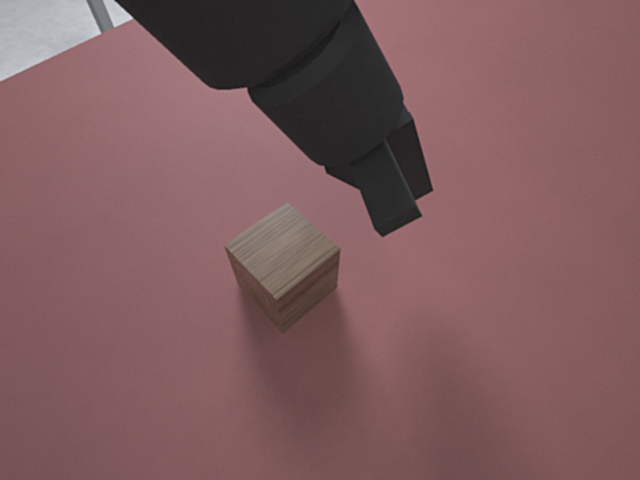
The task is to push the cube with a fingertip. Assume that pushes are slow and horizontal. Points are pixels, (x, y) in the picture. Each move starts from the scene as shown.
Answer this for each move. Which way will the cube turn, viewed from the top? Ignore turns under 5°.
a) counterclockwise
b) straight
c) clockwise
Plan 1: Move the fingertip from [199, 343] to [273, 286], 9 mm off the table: b
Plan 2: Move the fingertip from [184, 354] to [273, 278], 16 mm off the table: b
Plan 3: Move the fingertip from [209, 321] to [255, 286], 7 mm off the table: c
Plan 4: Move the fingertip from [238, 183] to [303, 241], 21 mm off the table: c
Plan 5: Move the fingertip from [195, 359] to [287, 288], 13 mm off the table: a
